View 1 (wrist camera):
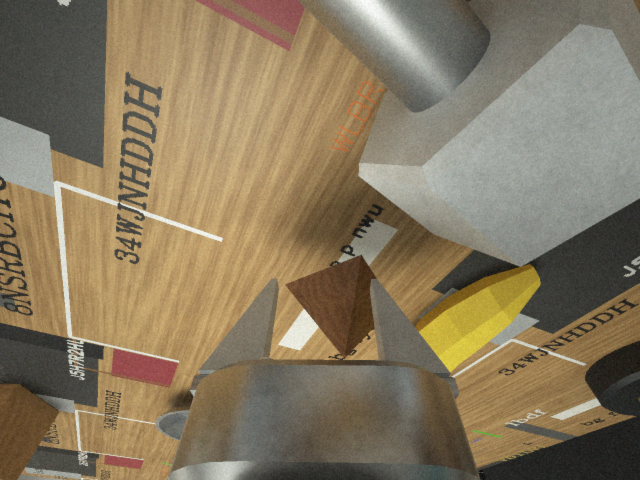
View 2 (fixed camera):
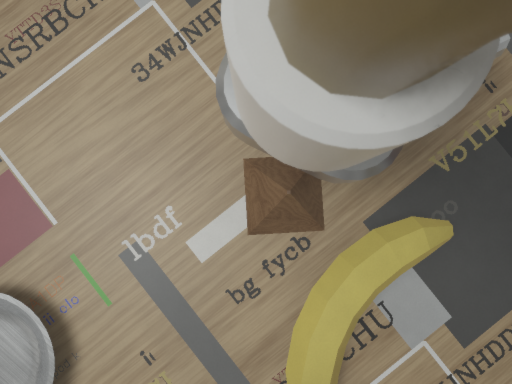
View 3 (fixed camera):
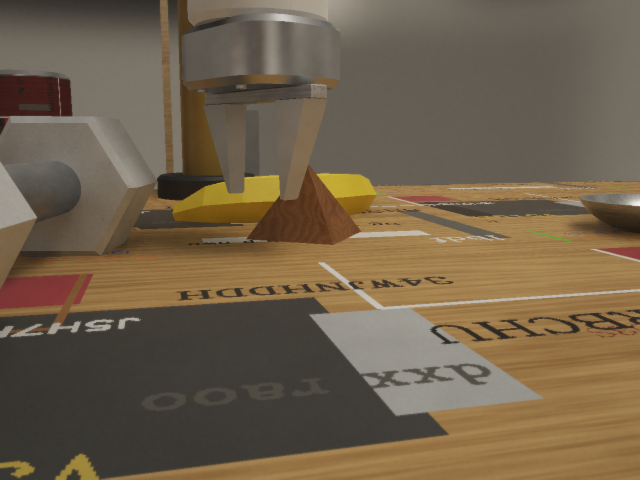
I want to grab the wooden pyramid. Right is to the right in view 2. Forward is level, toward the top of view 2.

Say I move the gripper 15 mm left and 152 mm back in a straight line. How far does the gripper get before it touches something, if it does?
About 92 mm
